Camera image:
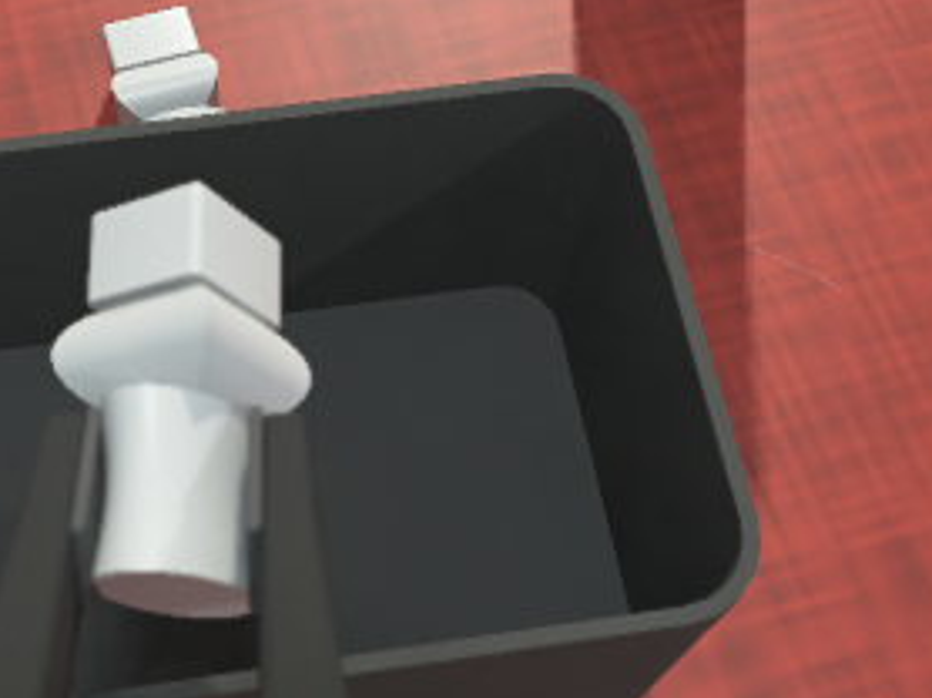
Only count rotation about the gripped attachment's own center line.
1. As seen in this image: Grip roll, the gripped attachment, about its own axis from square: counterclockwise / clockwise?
Counterclockwise
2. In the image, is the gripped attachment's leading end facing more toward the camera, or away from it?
Away
